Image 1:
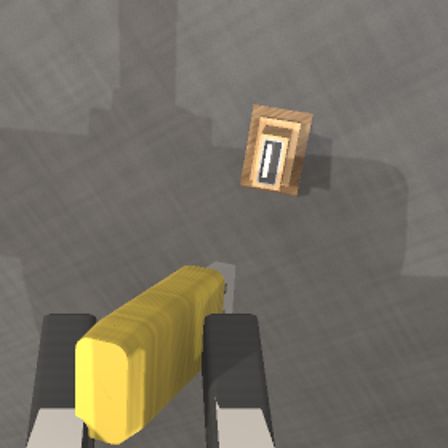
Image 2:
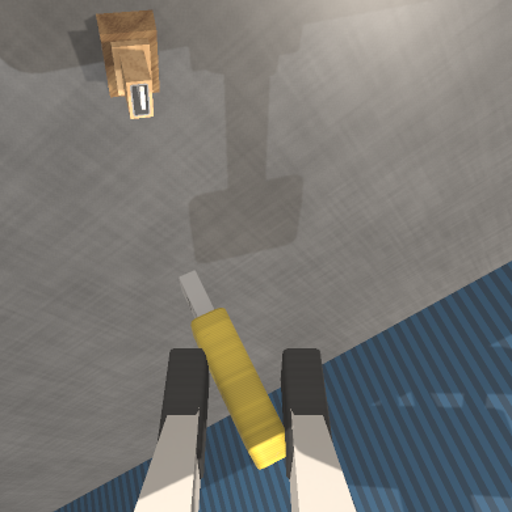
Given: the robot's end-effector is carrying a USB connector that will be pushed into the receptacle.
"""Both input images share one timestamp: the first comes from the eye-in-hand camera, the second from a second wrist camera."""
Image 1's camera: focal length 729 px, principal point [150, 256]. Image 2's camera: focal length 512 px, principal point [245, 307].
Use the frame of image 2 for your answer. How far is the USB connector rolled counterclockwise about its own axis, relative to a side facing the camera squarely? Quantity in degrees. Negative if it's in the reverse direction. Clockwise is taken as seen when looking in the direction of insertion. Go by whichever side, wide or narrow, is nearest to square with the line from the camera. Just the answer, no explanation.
-5

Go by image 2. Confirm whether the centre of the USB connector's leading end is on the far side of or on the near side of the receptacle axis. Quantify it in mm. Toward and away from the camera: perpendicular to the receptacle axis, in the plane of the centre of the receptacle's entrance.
near side, 9.0 mm

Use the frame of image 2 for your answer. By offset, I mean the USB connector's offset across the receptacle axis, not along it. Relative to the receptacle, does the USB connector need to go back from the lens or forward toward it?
Back from the lens, 9.0 mm.

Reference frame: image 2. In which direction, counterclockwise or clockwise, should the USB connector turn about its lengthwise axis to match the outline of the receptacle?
clockwise

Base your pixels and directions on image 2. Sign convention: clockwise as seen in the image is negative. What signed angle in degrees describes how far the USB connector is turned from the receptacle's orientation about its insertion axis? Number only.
6

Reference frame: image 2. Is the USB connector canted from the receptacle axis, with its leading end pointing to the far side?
no

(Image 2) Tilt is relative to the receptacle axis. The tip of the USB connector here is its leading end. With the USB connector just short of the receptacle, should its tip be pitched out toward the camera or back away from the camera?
Back away from the camera

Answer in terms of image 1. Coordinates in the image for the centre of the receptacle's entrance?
[269, 162]

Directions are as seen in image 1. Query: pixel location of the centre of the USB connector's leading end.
[223, 291]

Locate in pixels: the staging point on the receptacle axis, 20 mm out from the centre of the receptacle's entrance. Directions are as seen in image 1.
[261, 181]

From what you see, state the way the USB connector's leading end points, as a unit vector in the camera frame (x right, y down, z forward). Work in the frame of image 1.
[0.44, -0.24, 0.87]

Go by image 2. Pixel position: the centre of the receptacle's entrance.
[140, 100]

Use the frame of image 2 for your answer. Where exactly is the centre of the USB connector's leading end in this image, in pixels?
[188, 281]

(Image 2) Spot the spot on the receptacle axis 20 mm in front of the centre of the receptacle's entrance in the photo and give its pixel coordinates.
[152, 148]

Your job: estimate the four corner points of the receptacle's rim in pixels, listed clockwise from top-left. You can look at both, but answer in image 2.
[131, 86], [146, 84], [149, 113], [134, 115]

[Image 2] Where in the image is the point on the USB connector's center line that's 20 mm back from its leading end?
[221, 350]

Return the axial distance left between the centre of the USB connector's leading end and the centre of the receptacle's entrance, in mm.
71.1 mm

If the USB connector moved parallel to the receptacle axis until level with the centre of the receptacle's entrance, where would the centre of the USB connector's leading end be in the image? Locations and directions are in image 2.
[138, 77]

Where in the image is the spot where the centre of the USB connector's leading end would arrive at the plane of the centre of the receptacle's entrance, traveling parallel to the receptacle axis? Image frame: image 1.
[264, 193]
